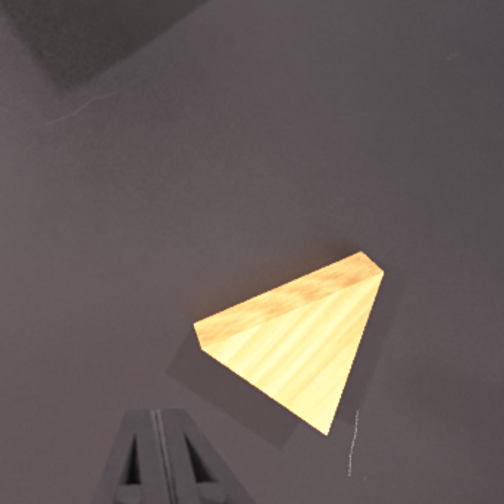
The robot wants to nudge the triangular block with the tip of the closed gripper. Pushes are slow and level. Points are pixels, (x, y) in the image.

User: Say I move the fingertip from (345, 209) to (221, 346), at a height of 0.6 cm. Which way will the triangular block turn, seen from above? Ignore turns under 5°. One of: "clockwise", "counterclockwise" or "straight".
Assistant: counterclockwise
